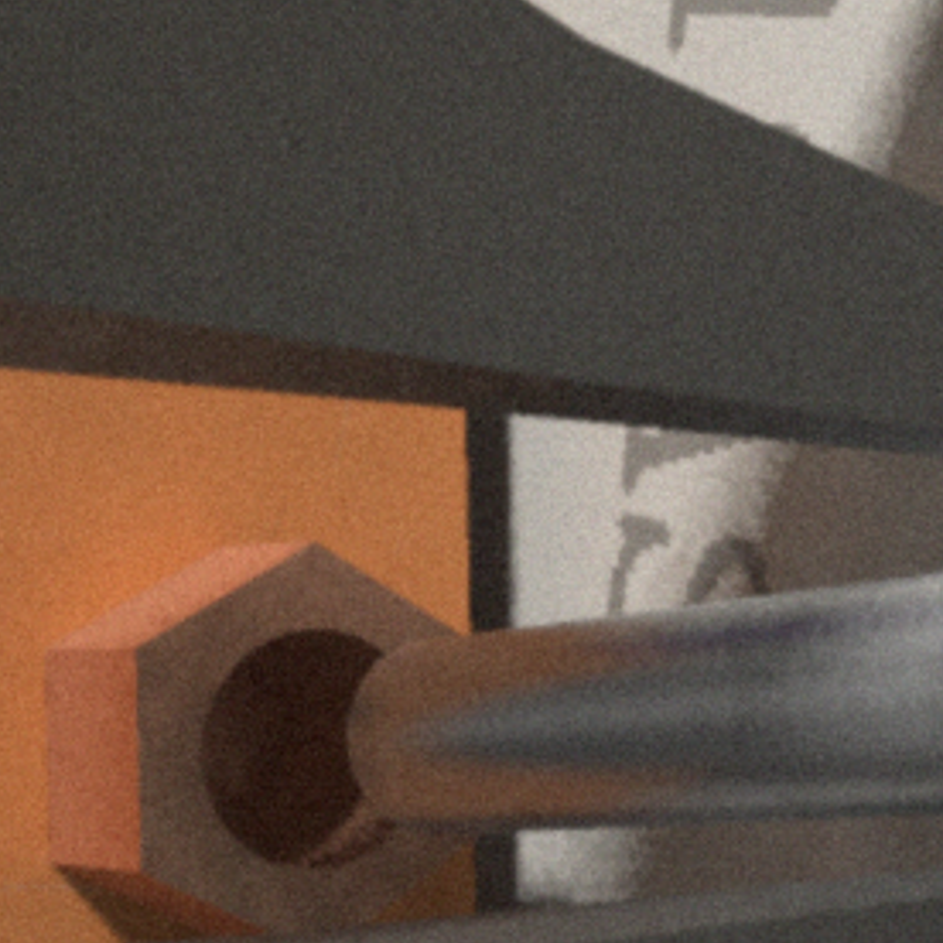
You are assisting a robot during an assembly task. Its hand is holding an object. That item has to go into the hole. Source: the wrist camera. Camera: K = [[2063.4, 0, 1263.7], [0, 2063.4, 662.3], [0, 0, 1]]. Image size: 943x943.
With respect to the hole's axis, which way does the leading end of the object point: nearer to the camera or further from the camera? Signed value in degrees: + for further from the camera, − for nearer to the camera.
0
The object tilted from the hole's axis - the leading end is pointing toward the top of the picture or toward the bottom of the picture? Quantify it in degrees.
down, 4°
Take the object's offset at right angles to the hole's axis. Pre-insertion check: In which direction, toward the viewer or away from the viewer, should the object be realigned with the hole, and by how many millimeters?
Toward the viewer, 1.5 mm
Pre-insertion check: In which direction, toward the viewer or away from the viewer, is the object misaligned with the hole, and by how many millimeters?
Away from the viewer, 1.5 mm
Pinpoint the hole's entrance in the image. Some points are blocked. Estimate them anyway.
(319, 749)
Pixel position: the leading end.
(438, 737)
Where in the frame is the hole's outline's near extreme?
(201, 745)
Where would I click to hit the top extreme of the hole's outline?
(326, 628)
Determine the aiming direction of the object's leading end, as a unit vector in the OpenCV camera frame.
[-0.83, 0.07, 0.55]
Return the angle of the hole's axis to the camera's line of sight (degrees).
32°
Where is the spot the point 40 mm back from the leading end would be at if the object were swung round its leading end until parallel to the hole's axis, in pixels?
(829, 749)
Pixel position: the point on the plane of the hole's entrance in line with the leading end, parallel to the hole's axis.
(338, 734)
